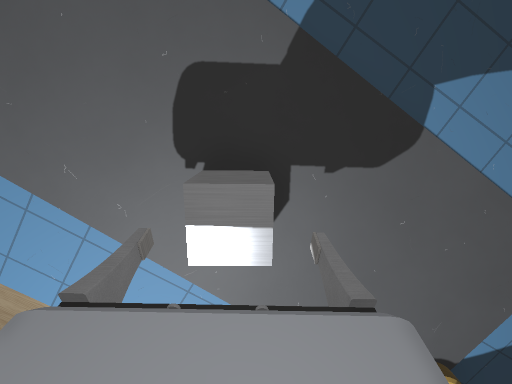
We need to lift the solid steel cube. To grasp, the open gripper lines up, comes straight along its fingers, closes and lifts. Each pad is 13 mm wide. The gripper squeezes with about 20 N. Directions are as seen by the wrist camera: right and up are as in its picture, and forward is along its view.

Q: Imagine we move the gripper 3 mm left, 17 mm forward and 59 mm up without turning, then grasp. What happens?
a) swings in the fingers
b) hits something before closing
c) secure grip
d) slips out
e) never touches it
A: e
